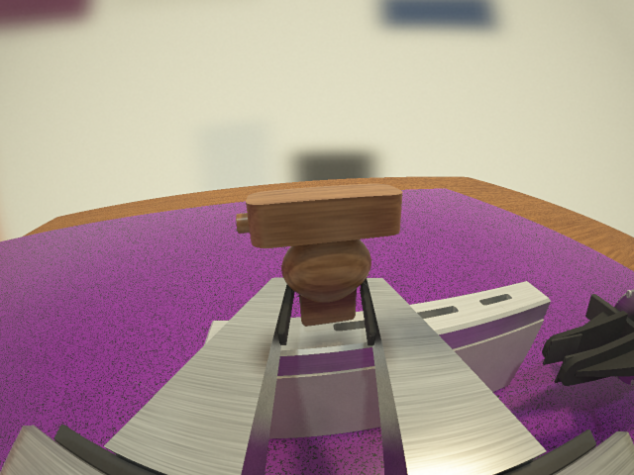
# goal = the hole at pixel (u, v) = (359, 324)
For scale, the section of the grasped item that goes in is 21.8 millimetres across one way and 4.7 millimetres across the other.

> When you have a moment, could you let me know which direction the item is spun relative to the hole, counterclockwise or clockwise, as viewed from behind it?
Counterclockwise
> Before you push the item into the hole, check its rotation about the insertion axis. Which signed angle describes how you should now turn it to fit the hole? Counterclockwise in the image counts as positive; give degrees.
-4°
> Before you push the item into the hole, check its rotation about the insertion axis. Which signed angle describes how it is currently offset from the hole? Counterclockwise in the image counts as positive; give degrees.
+4°
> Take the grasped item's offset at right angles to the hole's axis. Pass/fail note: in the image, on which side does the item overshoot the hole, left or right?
Left
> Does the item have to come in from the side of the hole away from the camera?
No
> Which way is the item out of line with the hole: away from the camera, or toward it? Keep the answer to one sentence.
It is out of line toward the camera.
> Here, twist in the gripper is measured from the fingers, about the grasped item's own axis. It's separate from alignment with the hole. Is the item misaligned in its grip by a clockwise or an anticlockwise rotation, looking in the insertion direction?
Anticlockwise
